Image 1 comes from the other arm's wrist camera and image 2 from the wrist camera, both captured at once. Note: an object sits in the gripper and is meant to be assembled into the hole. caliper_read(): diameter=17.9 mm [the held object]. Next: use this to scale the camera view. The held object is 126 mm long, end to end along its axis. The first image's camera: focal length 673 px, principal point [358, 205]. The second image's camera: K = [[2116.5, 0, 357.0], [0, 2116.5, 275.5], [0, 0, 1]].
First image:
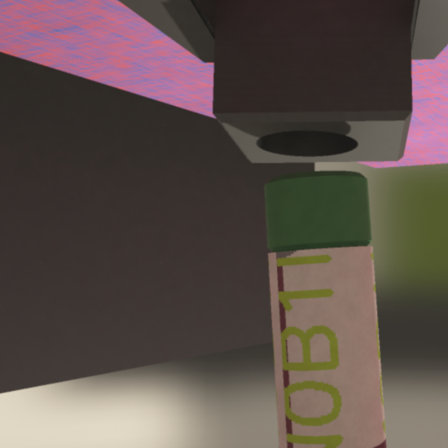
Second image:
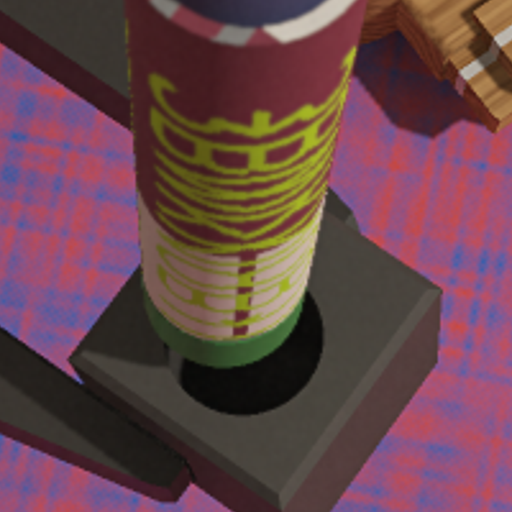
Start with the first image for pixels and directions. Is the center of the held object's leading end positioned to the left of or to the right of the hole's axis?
right
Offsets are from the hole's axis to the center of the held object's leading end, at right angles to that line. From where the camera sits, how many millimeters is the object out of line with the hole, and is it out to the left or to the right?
1.5 mm, to the right
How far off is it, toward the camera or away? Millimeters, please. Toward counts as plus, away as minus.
+3.7 mm
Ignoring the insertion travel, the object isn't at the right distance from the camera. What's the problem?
It's too close to the camera.
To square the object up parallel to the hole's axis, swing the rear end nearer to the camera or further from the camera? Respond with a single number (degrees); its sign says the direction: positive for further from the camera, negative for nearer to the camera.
-4
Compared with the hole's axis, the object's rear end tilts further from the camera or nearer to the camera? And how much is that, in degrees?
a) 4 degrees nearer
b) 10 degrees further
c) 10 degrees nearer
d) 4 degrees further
d
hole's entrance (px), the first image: [307, 144]
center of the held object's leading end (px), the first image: [315, 177]
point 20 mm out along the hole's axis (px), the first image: [306, 255]
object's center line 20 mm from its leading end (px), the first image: [323, 293]
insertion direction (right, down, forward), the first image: [-0.01, -0.99, 0.17]
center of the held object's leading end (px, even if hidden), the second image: [223, 291]
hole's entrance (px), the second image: [243, 337]
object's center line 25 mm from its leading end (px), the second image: [228, 226]
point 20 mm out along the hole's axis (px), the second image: [230, 291]
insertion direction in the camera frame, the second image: [0.02, 0.27, 0.96]
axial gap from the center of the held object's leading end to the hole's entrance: 6.8 mm
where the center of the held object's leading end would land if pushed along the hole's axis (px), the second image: [228, 307]
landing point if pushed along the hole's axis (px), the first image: [315, 139]
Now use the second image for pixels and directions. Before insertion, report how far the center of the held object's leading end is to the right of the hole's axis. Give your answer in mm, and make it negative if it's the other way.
-0.7
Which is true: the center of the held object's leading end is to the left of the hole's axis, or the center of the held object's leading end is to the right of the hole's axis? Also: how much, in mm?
0.7 mm left
